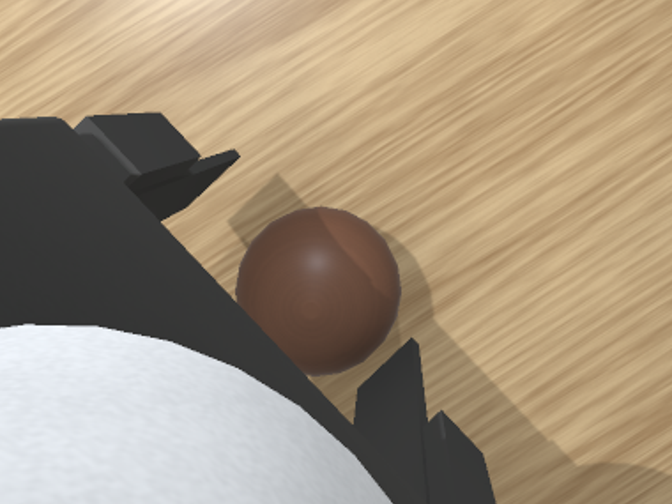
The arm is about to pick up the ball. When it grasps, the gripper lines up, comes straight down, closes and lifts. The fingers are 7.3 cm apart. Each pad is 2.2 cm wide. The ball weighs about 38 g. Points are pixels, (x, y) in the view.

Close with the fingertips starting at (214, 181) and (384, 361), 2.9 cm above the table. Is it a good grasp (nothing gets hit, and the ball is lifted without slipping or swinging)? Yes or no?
Yes
